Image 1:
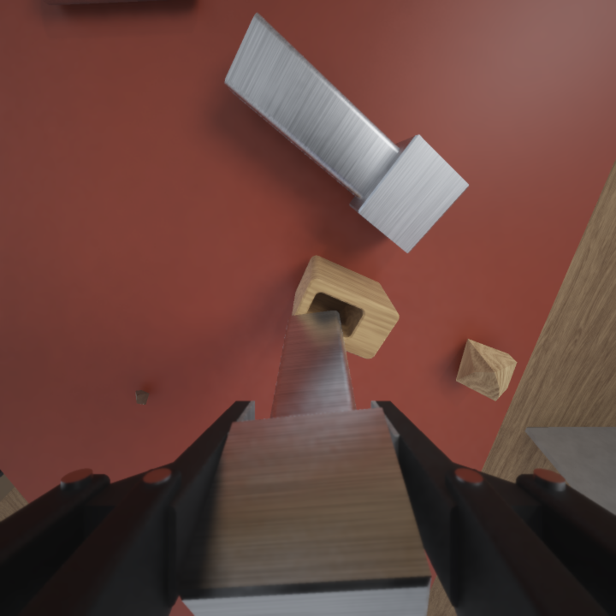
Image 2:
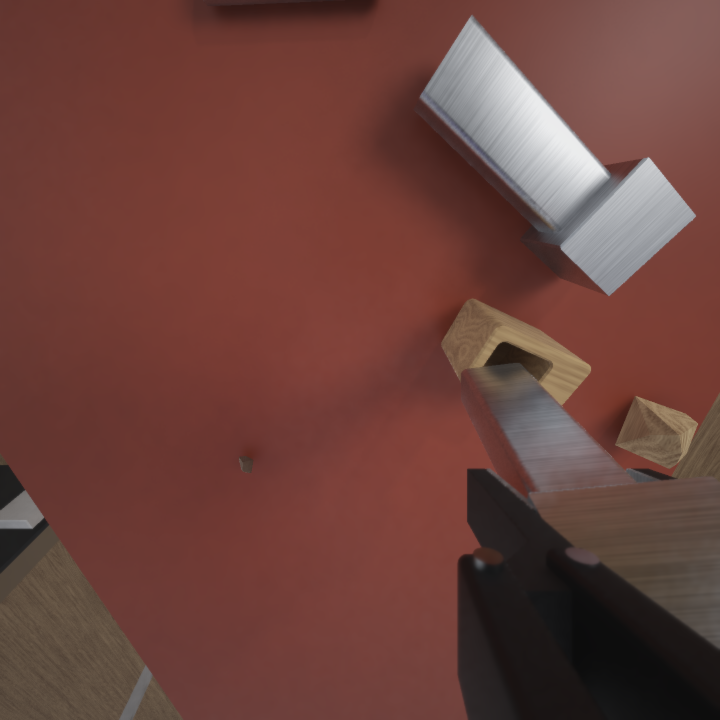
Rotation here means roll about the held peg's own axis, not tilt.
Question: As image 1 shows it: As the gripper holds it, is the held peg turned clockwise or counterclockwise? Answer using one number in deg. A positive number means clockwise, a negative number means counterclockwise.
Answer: -8
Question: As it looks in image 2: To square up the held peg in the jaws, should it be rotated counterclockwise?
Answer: no
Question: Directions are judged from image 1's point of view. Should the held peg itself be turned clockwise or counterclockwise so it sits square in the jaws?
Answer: clockwise
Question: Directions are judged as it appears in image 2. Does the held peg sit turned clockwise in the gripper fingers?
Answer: no
